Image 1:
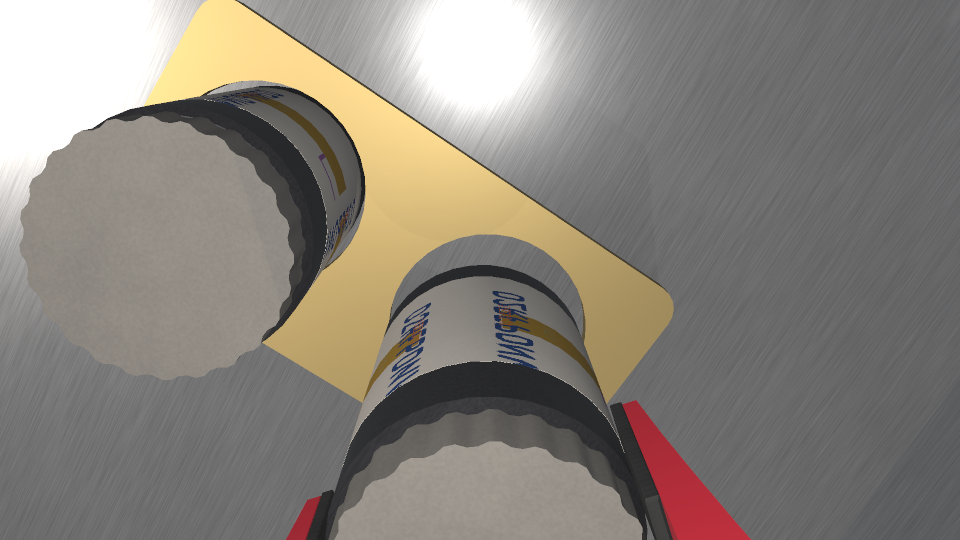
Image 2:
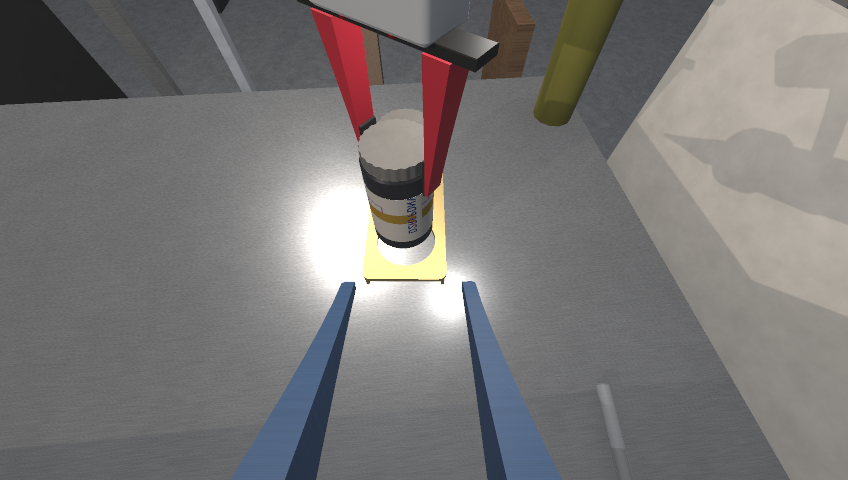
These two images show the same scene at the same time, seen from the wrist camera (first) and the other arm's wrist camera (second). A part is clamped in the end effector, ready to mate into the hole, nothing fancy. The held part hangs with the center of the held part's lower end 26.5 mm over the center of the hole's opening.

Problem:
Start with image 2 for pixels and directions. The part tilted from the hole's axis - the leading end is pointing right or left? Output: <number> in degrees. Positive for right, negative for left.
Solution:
0
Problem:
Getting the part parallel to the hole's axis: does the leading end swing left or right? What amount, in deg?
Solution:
0 degrees
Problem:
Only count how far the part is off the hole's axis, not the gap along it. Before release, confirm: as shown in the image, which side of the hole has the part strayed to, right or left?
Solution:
Left
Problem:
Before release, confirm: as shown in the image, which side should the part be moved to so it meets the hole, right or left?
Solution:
Right
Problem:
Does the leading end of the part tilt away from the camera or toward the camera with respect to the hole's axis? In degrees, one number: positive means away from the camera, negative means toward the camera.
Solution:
0
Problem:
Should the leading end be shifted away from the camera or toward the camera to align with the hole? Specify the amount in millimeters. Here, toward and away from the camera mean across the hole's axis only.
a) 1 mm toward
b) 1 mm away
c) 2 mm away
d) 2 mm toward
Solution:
d
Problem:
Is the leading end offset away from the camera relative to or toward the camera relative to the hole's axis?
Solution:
away
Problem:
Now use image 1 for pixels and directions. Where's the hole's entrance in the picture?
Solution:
[487, 330]
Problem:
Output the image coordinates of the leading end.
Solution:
[482, 360]
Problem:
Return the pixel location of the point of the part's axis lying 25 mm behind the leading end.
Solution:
[483, 395]
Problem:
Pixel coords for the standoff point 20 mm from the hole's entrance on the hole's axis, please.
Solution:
[488, 352]
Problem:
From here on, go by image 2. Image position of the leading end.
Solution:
[403, 224]
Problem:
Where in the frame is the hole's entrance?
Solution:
[406, 239]
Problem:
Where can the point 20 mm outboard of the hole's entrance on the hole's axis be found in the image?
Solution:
[405, 229]
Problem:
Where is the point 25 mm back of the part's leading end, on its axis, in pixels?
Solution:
[402, 210]
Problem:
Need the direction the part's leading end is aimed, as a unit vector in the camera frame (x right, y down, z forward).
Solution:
[0.00, 0.54, 0.84]
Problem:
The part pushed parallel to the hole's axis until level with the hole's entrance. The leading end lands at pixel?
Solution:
[405, 238]
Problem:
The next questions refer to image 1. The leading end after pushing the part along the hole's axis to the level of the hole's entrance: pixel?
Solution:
[481, 330]
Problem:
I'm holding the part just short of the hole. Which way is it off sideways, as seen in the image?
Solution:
Left.
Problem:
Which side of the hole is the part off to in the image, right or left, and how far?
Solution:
Left, 2 mm
